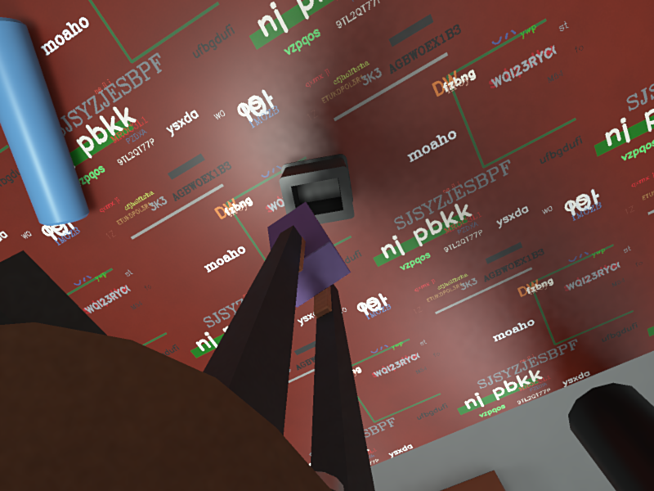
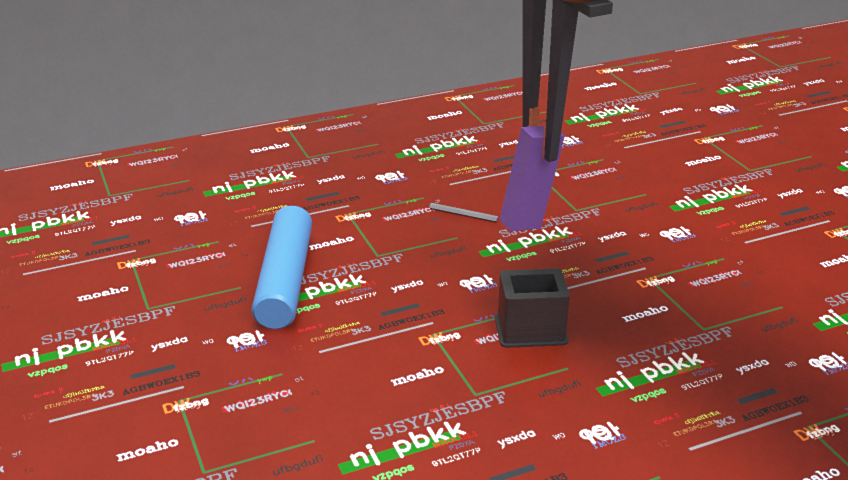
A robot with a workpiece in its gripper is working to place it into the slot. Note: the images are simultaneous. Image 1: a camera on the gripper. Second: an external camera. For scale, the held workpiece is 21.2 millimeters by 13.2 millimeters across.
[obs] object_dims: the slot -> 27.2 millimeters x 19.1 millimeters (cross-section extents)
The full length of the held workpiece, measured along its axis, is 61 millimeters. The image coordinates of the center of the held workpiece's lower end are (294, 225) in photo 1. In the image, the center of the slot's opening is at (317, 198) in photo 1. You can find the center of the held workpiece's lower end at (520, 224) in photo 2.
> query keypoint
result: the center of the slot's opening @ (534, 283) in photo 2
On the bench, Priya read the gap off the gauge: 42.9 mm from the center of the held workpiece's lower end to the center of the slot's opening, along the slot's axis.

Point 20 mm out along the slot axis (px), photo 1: (317, 207)
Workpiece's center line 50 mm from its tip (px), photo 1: (308, 263)
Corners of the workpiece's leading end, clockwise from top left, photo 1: (267, 226), (305, 201), (320, 224), (283, 248)
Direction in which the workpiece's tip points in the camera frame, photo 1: [-0.18, -0.31, 0.93]
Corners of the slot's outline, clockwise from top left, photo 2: (510, 275), (553, 273), (559, 291), (514, 293)
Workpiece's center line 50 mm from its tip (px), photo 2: (538, 148)
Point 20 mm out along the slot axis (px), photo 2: (536, 256)
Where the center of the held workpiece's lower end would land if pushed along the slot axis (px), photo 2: (516, 284)
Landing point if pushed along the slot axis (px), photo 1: (298, 202)

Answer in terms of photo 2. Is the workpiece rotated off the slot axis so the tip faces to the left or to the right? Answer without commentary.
Left

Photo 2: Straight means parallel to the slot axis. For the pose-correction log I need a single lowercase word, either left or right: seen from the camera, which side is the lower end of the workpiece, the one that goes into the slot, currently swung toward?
left

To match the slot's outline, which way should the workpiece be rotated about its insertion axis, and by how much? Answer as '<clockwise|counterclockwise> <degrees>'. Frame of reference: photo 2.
clockwise 22

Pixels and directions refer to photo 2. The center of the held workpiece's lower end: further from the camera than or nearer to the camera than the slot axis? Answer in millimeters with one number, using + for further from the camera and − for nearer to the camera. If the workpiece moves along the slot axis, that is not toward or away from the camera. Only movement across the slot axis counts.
-2

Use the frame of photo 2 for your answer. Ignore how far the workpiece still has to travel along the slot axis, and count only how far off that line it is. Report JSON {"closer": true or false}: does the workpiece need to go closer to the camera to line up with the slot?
{"closer": false}

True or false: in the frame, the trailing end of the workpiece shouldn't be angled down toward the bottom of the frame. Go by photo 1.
False
